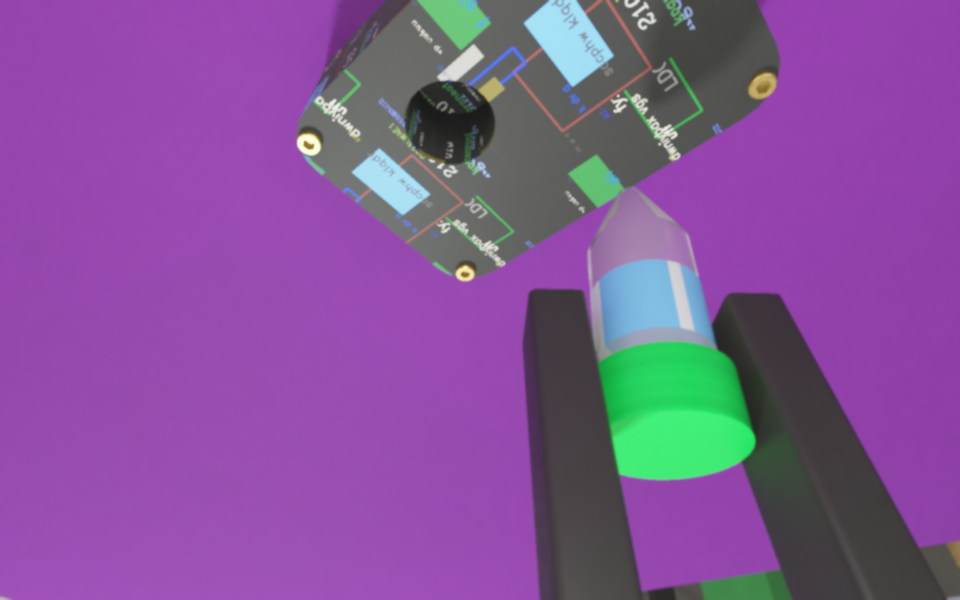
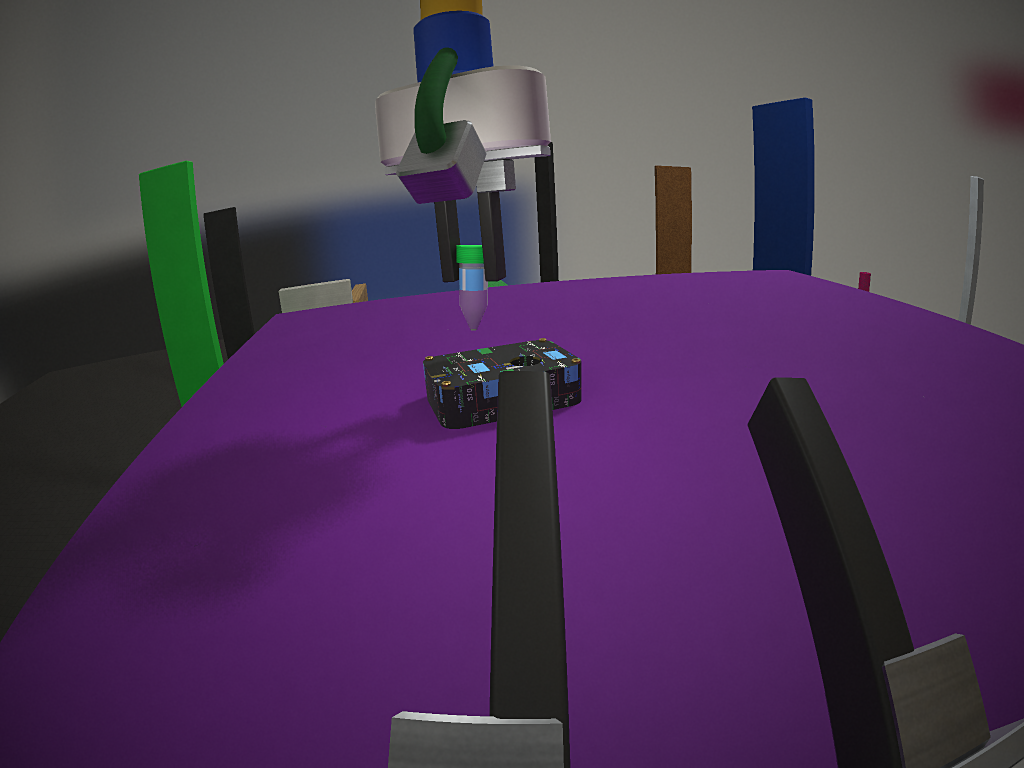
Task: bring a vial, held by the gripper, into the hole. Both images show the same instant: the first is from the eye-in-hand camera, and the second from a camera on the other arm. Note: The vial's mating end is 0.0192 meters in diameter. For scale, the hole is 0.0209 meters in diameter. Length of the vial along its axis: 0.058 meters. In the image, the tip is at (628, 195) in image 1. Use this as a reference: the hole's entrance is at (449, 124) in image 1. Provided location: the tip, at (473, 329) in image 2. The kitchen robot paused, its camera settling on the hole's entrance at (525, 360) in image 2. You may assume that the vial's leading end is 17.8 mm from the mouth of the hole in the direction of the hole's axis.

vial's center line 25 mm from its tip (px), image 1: (642, 283)
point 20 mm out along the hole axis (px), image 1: (444, 174)
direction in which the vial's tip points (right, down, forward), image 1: [0.07, -0.77, 0.64]
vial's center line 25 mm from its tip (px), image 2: (473, 293)
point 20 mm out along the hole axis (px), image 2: (523, 331)
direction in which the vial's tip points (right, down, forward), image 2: [-0.02, 0.95, 0.31]
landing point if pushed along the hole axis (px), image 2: (475, 354)
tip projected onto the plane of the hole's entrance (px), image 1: (616, 151)

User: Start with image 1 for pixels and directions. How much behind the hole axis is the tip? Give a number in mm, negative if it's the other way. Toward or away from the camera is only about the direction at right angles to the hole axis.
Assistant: 12.3

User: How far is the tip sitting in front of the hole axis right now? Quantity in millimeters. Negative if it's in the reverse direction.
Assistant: -12.3

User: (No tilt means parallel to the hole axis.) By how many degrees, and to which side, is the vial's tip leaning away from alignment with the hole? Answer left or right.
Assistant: 3 degrees, right

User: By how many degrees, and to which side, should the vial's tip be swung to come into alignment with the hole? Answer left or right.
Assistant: 3 degrees, left

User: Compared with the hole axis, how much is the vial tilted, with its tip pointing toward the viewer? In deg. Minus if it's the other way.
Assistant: 3

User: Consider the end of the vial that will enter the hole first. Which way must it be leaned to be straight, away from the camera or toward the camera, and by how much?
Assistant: Away from the camera, 3°

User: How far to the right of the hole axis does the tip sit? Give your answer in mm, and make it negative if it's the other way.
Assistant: 37.6
